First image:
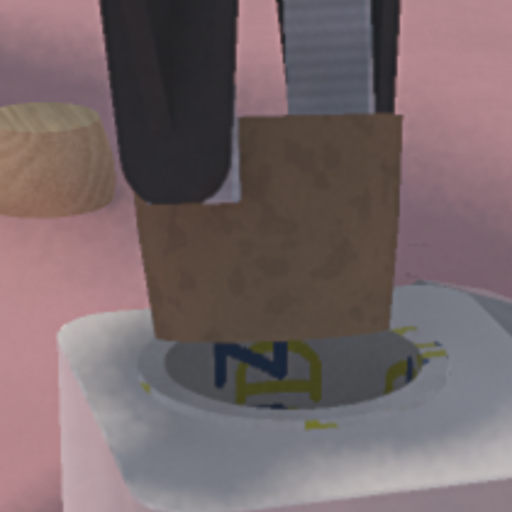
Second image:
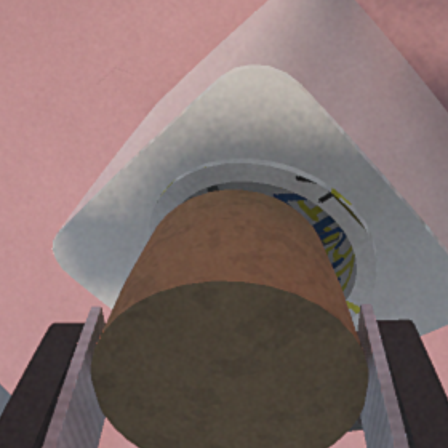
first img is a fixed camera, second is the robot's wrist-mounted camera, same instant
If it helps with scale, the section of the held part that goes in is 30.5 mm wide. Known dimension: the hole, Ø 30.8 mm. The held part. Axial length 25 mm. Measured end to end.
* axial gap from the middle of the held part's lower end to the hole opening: 0.4 cm
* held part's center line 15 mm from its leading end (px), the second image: [231, 337]
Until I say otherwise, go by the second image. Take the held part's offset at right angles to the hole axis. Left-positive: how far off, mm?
3 mm
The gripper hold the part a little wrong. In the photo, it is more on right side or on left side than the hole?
Left side
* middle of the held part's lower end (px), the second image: [235, 271]
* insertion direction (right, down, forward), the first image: [-0.04, 0.95, 0.32]
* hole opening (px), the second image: [258, 262]
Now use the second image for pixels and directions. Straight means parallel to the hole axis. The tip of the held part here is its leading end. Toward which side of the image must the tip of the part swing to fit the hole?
Right
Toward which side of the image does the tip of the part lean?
Left
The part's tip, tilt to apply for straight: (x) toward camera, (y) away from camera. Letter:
x
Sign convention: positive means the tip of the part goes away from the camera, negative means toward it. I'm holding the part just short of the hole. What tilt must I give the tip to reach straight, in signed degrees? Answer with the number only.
-14
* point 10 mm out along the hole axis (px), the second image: [243, 309]
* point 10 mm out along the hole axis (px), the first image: [295, 280]
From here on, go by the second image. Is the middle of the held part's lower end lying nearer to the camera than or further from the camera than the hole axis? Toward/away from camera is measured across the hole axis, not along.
nearer
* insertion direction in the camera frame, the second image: [0.21, -0.66, 0.72]
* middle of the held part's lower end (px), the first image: [273, 332]
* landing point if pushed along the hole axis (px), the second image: [241, 253]
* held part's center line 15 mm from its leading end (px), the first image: [268, 205]
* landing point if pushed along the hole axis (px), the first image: [273, 364]
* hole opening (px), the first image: [294, 359]
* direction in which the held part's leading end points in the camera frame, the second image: [-0.03, -0.54, 0.84]
